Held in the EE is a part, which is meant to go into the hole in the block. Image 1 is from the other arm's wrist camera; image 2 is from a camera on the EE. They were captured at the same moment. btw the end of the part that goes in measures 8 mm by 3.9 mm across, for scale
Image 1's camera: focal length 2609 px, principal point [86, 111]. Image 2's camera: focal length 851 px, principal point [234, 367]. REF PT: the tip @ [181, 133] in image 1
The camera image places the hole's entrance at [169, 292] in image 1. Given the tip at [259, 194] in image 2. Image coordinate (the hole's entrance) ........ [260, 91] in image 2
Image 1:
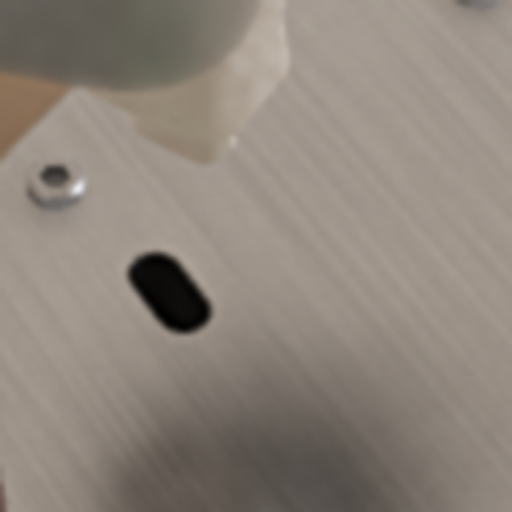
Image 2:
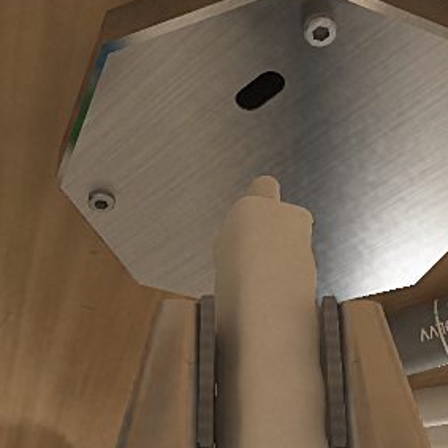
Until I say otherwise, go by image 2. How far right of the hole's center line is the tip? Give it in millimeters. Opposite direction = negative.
-0.6
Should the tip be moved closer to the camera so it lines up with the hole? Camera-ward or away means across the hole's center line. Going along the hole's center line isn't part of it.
Yes
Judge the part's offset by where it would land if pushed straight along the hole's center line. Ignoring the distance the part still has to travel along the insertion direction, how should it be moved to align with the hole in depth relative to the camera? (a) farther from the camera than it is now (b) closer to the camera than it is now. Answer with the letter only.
b
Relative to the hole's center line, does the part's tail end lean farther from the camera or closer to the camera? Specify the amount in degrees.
Closer, 1°
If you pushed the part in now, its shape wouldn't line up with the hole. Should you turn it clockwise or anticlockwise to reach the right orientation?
Turn it clockwise.
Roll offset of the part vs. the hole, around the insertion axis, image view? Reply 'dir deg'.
ccw 26
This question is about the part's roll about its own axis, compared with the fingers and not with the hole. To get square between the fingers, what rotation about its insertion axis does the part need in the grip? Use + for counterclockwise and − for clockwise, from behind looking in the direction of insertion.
19°
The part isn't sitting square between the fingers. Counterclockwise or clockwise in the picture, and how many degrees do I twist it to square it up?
Counterclockwise, 19°
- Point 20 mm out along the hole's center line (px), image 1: [167, 123]
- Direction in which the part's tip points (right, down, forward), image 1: [0.04, 0.66, 0.75]
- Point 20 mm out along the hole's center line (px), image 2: [263, 189]
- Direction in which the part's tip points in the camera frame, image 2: [-0.01, -0.84, 0.54]
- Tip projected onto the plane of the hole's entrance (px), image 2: [256, 97]
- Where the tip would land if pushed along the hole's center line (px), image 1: [182, 300]
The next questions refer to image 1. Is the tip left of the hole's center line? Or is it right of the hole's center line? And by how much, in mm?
Right, 1.0 mm
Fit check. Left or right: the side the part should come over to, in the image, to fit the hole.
Left
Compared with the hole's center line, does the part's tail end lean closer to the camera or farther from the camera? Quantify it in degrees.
0°
